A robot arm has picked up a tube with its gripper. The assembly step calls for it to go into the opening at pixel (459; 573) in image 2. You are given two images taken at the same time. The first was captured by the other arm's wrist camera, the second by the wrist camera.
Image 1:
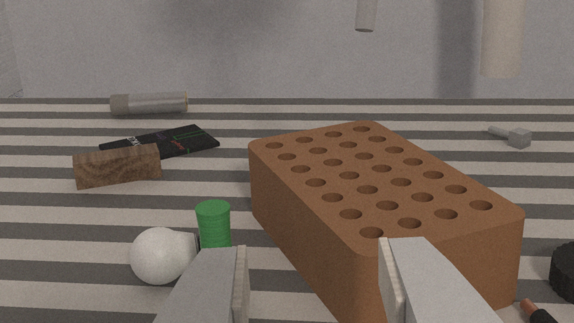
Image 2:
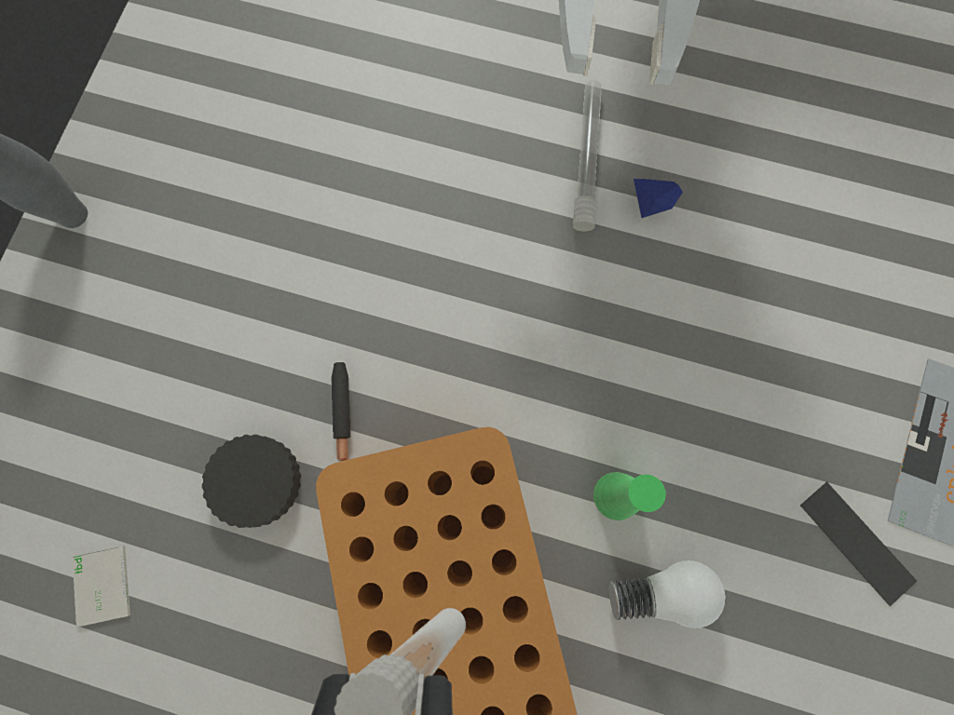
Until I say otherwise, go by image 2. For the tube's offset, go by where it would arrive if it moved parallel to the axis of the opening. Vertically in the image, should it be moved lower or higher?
Higher

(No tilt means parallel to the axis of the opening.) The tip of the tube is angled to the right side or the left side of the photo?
It is angled to the right side.

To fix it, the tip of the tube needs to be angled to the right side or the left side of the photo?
It needs to be angled to the left side.
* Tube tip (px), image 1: [364, 30]
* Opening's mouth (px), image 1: [367, 189]
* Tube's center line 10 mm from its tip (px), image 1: [366, 7]
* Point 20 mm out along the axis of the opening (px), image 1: [367, 150]
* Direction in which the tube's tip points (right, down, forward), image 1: [-0.06, 0.92, 0.39]
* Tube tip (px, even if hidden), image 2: [450, 624]
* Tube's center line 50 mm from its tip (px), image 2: [414, 662]
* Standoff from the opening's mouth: 75 mm
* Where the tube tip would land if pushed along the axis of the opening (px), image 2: [460, 591]
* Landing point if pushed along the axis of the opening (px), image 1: [363, 183]

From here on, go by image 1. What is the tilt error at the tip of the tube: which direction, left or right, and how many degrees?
Left, 5.8°

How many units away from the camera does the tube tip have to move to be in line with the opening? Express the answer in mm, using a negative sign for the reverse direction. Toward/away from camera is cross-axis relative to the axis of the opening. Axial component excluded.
-7
